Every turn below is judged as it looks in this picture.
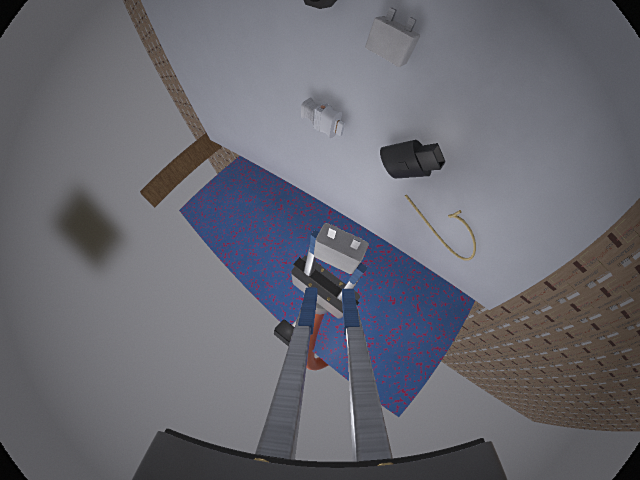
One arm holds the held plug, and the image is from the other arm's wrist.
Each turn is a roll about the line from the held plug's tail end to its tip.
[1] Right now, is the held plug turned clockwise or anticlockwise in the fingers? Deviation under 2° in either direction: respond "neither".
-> Anticlockwise
